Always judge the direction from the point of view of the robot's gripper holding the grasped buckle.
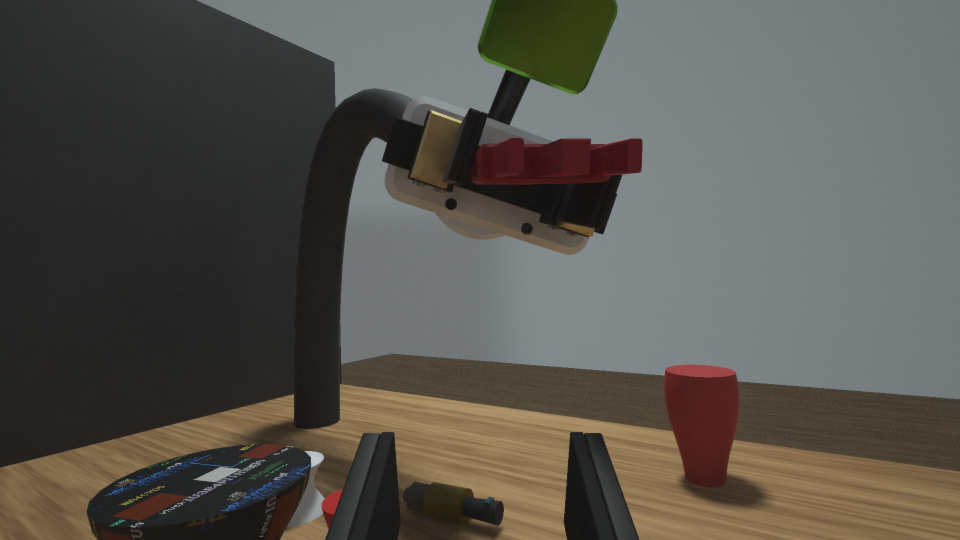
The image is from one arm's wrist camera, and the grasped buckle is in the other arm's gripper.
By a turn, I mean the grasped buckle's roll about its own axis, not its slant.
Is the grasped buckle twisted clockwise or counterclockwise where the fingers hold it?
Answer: Clockwise
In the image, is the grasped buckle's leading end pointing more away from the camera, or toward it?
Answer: Toward
